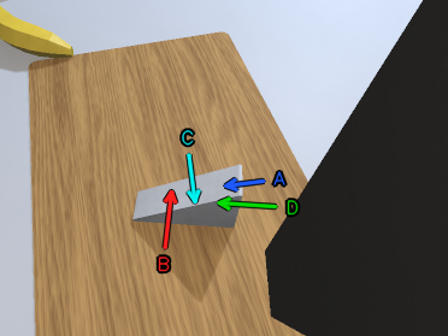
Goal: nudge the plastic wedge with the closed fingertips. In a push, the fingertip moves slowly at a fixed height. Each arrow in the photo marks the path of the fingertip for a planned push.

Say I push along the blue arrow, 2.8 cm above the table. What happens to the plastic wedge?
It slides along with almost no turn.
